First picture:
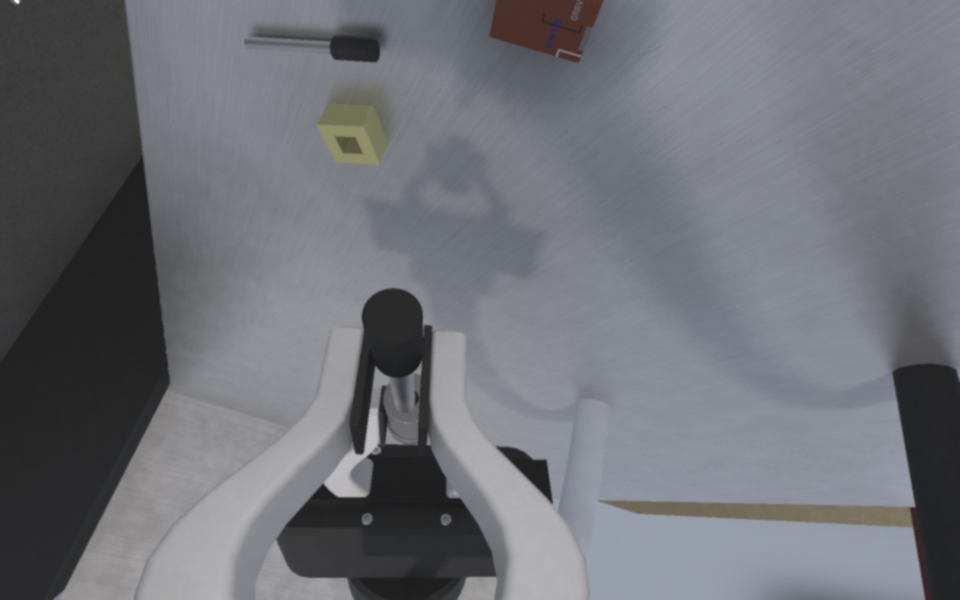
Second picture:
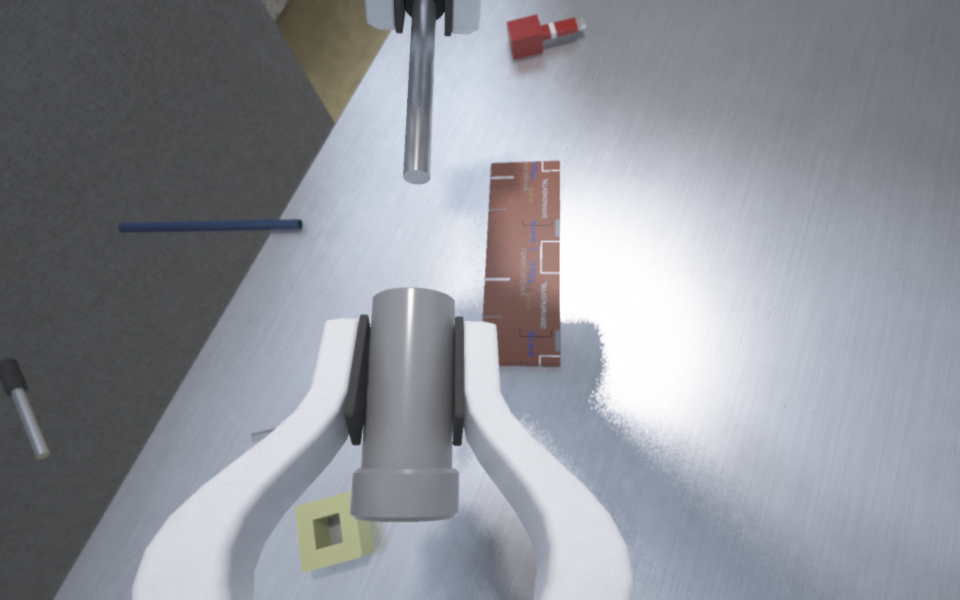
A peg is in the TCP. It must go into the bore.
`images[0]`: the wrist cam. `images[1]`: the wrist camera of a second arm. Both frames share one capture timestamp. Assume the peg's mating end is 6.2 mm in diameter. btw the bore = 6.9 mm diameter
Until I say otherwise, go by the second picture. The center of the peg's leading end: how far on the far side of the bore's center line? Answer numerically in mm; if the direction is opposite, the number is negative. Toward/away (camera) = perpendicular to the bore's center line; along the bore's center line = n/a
-7.5
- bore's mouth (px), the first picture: (409, 397)
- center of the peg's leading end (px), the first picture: (405, 402)
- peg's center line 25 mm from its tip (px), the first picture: (402, 382)
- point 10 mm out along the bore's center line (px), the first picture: (408, 391)
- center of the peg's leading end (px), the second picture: (416, 177)
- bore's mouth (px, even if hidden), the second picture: (414, 300)
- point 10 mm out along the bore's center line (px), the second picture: (416, 258)
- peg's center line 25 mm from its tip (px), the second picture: (420, 86)
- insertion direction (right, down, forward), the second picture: [0.00, 0.95, -0.30]
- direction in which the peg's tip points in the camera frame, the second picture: [0.00, 0.95, -0.30]
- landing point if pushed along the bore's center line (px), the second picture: (411, 289)
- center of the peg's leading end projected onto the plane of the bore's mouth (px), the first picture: (407, 418)
